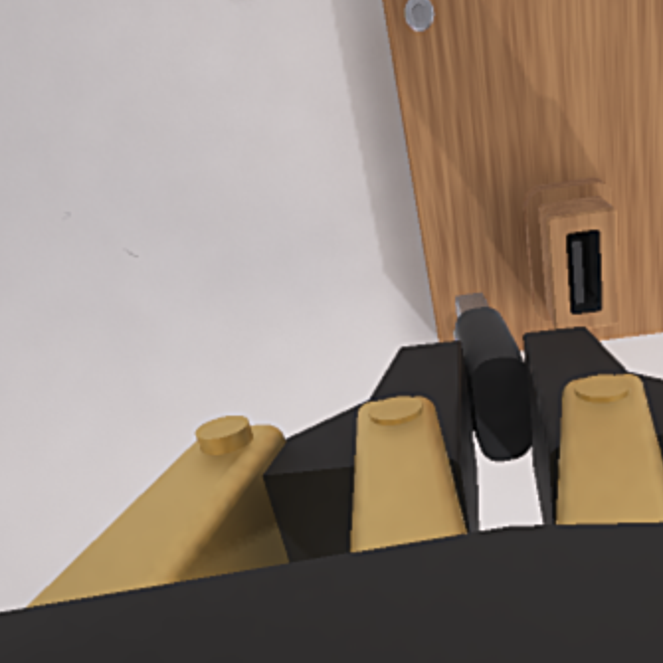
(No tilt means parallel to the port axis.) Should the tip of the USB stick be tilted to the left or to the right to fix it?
The tip should be tilted to the right.

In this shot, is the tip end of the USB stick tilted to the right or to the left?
It's tilted to the left.

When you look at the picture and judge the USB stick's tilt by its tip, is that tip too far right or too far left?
The tip is too far left.

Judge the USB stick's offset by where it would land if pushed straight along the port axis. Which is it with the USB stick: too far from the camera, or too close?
Too far from the camera, 2.8 mm.

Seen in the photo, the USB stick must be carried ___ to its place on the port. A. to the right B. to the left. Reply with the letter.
A

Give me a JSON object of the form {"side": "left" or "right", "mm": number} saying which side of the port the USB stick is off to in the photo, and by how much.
{"side": "left", "mm": 19.2}

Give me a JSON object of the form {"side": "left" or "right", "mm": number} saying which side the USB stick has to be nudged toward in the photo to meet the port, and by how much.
{"side": "right", "mm": 19.2}
